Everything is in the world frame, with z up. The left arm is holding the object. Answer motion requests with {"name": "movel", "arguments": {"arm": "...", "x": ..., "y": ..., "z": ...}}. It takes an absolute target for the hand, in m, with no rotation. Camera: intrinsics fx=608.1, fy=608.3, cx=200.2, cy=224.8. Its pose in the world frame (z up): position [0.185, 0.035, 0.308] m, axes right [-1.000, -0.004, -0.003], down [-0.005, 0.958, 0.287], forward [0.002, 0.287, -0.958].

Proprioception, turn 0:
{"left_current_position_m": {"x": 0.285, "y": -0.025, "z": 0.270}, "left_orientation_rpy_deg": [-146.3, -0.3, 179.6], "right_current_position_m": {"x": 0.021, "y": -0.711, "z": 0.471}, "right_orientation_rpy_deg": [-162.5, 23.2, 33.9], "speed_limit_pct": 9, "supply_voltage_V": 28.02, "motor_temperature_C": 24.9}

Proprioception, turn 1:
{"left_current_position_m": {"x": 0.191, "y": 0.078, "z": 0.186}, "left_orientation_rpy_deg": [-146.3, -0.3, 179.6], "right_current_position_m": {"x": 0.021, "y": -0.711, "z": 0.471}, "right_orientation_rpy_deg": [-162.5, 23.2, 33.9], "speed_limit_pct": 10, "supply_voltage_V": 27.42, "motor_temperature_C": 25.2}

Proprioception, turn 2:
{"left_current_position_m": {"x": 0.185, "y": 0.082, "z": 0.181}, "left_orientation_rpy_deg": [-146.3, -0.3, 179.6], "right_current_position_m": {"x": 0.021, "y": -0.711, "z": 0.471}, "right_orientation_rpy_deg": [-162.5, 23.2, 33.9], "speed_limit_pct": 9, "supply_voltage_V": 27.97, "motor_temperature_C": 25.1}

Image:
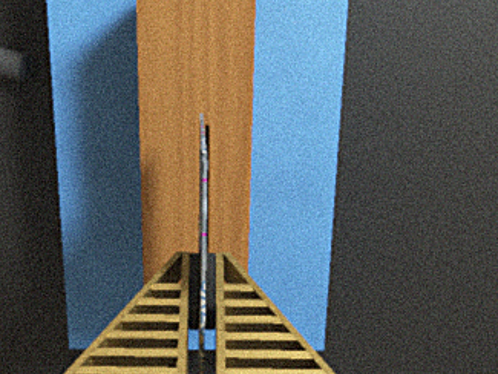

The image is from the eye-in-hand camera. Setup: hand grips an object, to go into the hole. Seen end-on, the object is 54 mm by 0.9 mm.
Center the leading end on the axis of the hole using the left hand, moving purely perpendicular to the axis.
{"name": "movel", "arguments": {"arm": "left", "x": 0.183, "y": 0.089, "z": 0.181}}
